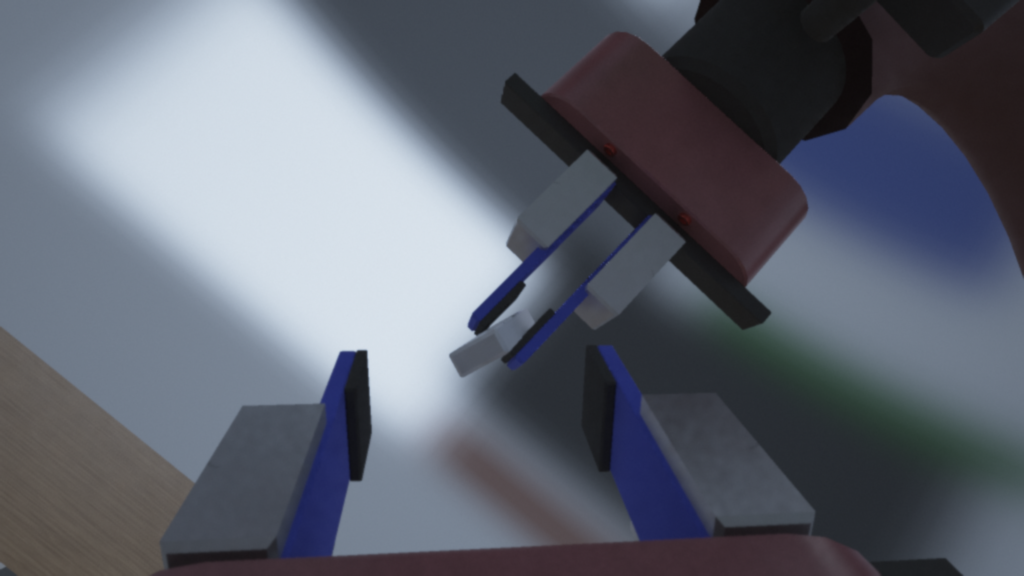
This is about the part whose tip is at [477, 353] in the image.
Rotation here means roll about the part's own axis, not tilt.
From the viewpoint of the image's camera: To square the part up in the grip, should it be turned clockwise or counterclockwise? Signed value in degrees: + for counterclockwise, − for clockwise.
17.2
